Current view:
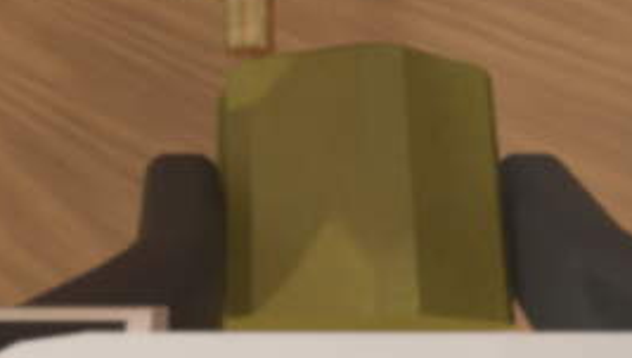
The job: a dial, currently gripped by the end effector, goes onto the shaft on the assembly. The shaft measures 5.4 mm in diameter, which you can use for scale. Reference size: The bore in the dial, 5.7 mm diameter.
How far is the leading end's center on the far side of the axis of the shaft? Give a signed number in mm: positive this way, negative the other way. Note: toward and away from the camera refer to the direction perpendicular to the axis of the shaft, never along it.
-1.7

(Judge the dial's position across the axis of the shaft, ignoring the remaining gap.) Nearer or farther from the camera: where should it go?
farther

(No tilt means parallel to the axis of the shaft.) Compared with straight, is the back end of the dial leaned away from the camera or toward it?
Toward the camera

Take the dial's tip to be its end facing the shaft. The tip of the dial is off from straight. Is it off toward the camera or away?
away

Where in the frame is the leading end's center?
(349, 87)

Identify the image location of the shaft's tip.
(250, 51)

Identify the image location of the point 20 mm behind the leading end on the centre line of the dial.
(358, 287)

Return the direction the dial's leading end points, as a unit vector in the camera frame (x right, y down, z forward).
[0.01, -0.92, 0.39]

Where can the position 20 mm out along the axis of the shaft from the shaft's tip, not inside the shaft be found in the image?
(253, 243)

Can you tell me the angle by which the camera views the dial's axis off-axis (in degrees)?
73°

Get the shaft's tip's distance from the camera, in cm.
11.4 cm

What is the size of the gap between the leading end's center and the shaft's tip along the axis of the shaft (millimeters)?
4.5 mm

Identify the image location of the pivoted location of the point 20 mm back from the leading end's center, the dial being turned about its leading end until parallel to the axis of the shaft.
(357, 288)

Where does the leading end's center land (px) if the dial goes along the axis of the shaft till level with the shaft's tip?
(347, 45)
